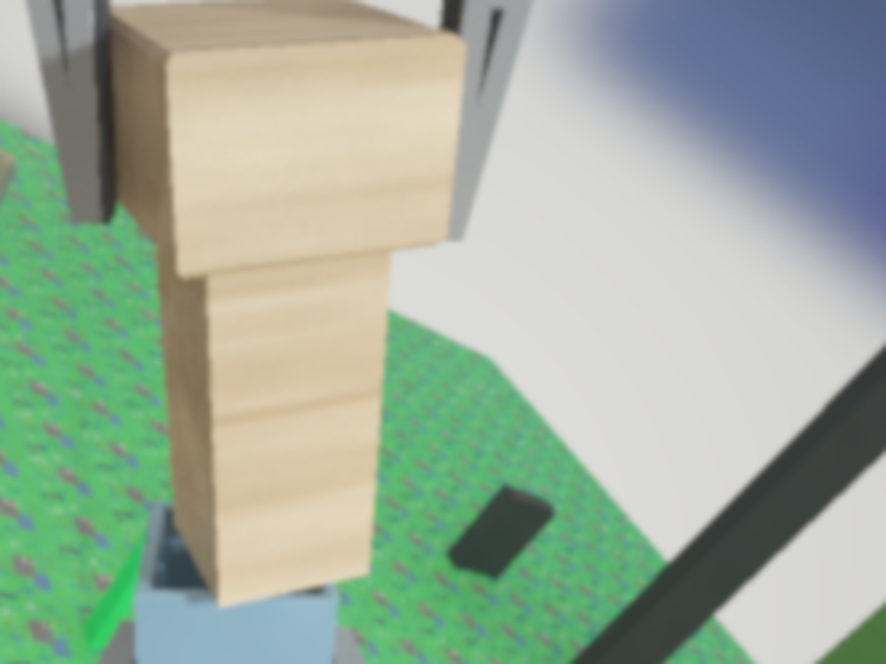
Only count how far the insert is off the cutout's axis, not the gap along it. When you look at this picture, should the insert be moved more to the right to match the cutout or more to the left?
left
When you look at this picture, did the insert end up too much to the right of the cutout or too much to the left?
right
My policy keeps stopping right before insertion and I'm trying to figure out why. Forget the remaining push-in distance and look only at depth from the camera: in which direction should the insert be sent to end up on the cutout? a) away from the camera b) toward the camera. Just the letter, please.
a
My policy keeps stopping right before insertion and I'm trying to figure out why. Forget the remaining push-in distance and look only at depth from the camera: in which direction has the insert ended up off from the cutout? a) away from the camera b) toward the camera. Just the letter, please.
b
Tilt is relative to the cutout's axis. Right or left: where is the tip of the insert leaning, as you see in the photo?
right
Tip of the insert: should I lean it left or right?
Left.
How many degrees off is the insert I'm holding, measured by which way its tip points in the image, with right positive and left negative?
3°
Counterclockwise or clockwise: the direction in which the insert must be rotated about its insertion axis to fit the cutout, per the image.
clockwise
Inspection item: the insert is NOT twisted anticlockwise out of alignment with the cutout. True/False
False
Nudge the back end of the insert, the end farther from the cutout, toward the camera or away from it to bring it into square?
Away from it
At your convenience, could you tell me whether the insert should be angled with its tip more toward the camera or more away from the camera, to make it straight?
Toward
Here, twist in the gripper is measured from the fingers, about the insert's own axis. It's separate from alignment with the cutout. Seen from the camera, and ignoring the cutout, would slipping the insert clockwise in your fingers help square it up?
Yes
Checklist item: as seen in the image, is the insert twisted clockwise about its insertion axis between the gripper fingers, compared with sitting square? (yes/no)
No
